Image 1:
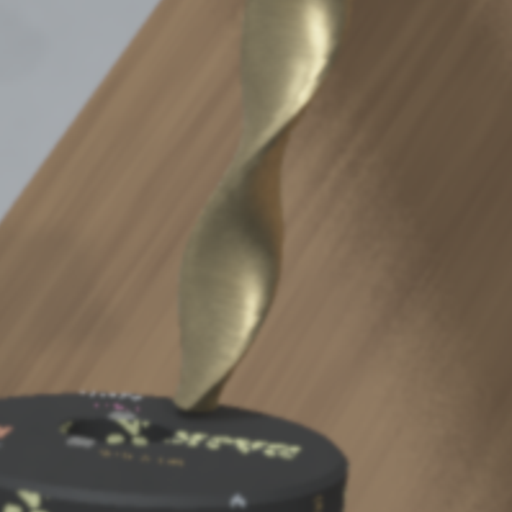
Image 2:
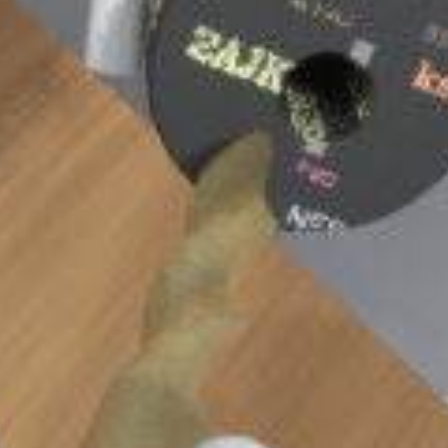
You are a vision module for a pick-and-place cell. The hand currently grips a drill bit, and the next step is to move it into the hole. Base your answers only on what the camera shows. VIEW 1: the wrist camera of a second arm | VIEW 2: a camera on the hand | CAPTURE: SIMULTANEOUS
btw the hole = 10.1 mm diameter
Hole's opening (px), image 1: (118, 428)
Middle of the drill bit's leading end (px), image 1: (196, 401)
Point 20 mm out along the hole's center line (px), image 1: (131, 196)
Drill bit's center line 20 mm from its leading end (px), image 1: (250, 192)
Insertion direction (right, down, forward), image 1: [-0.05, 0.98, 0.20]
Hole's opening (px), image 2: (326, 98)
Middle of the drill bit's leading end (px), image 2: (248, 169)
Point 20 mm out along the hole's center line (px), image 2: (346, 167)
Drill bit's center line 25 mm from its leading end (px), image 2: (215, 262)
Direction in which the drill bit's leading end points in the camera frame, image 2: [0.21, -0.32, 0.92]
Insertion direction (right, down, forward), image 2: [0.04, -0.34, 0.94]
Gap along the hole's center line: 1.0 mm
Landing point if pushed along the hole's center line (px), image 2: (248, 166)
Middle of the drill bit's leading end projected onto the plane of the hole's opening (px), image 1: (195, 411)
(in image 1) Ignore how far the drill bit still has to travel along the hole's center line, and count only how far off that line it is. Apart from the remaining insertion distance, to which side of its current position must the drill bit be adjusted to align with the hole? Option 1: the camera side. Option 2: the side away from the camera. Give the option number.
1
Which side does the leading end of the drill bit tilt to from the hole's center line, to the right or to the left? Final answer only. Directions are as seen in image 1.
Left
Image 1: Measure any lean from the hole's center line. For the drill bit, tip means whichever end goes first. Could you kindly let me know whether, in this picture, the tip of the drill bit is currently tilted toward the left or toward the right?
The tip is tilted toward the left.
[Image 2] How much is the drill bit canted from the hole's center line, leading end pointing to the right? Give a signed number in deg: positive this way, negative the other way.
10
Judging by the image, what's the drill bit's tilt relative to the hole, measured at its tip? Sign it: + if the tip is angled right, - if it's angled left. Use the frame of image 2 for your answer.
10°
